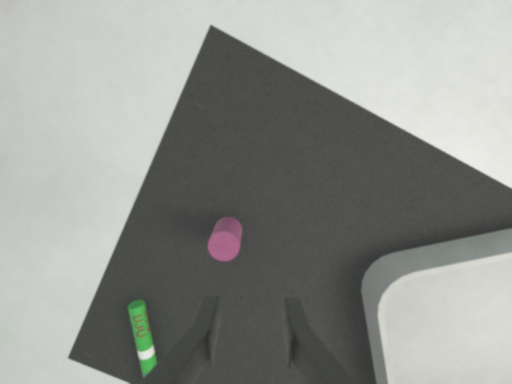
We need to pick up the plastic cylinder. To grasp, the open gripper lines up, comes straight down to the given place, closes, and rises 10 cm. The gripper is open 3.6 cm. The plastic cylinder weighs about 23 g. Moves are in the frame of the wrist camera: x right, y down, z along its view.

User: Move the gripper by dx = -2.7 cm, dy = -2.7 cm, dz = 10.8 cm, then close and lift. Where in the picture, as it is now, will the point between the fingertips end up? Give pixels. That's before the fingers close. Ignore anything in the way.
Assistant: [225, 235]

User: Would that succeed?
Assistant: Yes.

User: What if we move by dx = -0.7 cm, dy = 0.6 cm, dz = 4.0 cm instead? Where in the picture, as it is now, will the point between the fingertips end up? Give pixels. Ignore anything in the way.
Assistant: [243, 295]
